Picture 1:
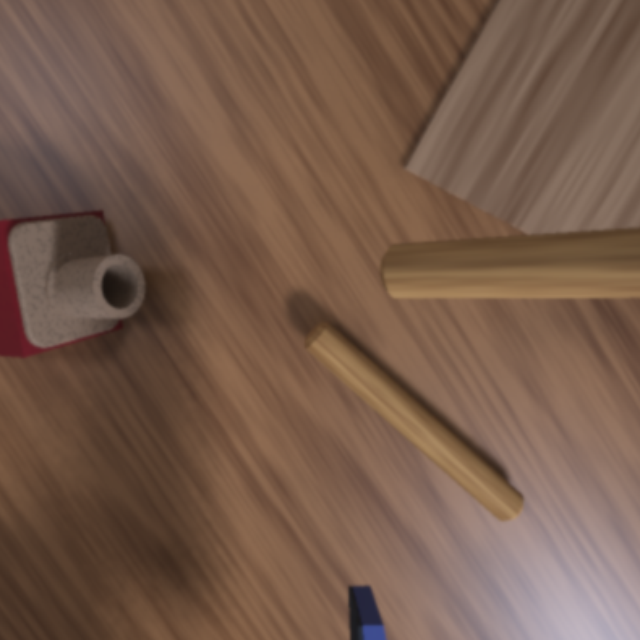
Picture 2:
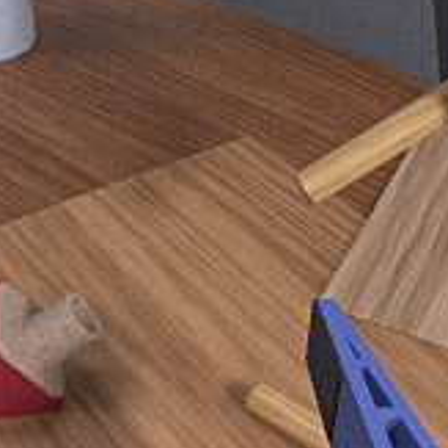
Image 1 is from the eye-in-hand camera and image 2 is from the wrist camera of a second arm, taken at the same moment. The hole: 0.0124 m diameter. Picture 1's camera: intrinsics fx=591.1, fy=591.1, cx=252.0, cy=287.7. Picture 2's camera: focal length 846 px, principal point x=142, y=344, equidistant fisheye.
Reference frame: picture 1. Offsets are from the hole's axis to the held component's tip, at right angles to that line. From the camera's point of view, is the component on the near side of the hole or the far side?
The far side.
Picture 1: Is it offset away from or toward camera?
Away
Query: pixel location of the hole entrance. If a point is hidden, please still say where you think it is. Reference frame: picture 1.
x=120, y=286
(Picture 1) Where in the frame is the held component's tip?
x=388, y=271
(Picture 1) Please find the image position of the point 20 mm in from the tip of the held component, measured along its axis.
x=494, y=267
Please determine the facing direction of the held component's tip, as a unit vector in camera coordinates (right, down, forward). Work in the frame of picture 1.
[-0.77, 0.01, 0.64]
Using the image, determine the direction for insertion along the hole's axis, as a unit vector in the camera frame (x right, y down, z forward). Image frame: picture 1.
[-0.77, 0.03, 0.64]
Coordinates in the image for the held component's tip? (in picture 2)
x=302, y=191
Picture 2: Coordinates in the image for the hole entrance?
x=83, y=315
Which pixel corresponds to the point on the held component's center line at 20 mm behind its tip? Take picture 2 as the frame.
x=360, y=155
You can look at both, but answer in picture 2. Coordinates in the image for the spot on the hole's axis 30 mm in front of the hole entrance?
x=160, y=264
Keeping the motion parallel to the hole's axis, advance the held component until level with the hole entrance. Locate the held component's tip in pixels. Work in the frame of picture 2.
x=93, y=325
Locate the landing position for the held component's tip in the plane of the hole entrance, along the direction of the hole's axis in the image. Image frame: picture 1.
x=134, y=286
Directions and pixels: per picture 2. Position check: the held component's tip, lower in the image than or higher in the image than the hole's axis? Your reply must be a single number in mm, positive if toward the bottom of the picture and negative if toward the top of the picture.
4.4
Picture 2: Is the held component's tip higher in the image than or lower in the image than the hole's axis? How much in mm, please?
4.4 mm lower
